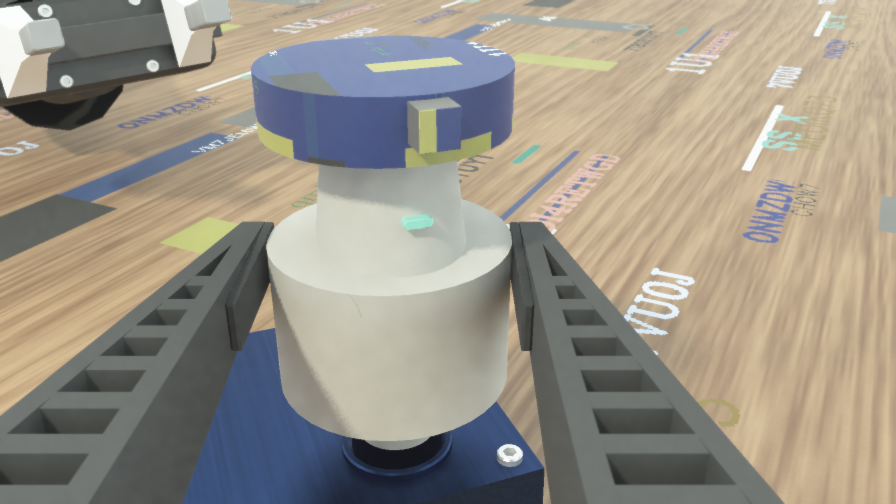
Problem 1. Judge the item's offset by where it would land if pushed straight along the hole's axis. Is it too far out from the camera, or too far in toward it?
Too far out from the camera, 1.6 mm.
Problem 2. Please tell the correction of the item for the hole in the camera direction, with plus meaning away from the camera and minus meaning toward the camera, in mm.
-1.6 mm
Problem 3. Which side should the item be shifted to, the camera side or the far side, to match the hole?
The camera side, 1.6 mm.
